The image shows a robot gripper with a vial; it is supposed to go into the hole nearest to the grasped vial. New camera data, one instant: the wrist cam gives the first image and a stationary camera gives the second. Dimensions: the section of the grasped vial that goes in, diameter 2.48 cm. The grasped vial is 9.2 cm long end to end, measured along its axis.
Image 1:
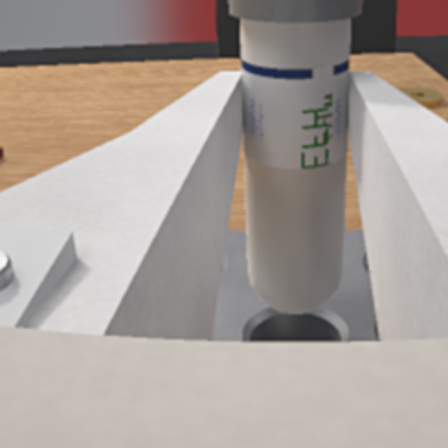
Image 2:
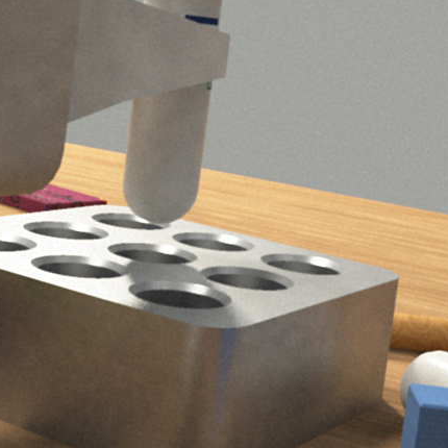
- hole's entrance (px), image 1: (295, 333)
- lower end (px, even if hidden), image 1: (295, 304)
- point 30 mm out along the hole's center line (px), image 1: (295, 240)
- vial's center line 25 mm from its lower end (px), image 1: (295, 223)
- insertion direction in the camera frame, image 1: [0.00, 0.96, 0.29]
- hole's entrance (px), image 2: (152, 252)
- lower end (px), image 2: (156, 222)
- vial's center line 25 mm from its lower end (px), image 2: (165, 146)
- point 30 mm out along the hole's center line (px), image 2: (163, 161)
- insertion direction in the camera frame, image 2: [-0.13, 0.99, 0.08]
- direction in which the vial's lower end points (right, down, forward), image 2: [-0.13, 0.99, 0.08]
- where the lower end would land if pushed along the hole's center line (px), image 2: (152, 252)
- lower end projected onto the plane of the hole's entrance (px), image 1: (295, 333)
